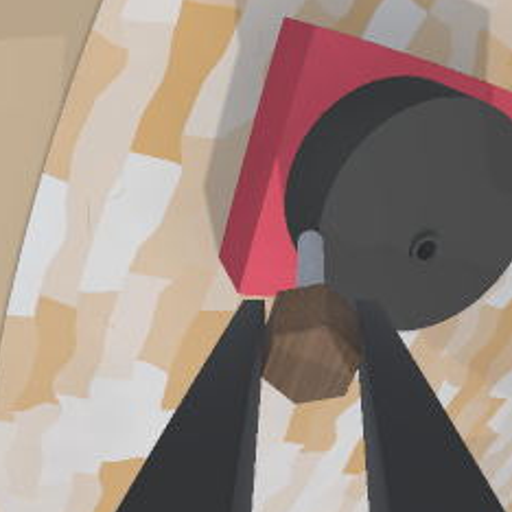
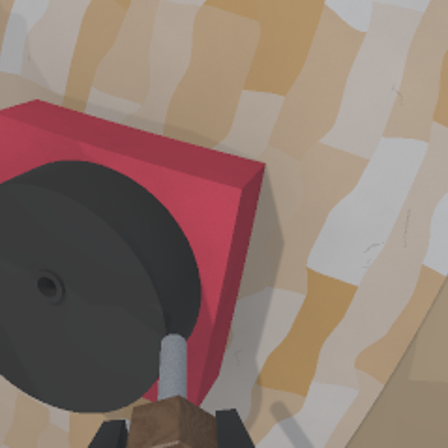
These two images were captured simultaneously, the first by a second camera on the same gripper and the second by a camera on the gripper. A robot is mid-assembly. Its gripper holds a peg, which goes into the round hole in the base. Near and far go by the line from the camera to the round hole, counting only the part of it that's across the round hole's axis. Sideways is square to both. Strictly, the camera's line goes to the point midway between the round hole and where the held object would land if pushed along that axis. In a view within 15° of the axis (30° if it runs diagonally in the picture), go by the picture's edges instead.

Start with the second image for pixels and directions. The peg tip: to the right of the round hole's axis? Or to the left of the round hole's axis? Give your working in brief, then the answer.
Leading end at (173, 344), round hole at (47, 287)
Gap along the axis ≈ 3.7 mm
Pushed straight in, it lands at (178, 338)
Its miss has a component of 127.7 px right
Scale that way ≈ 3.36 px/mm
Offset = 127.7 / 3.36 = 38.0 mm
Answer: right
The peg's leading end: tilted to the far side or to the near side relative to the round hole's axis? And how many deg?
far side, 16°
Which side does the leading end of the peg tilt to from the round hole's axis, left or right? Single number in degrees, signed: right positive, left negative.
-15
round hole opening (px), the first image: (426, 250)
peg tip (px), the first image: (310, 241)
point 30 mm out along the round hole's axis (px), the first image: (479, 297)
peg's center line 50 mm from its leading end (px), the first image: (310, 349)
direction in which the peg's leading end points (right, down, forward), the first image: [0.00, -0.52, 0.85]
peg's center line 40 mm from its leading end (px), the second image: (171, 431)
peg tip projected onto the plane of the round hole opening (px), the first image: (305, 236)
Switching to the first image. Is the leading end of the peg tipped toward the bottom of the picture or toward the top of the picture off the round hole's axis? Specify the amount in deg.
up, 15°
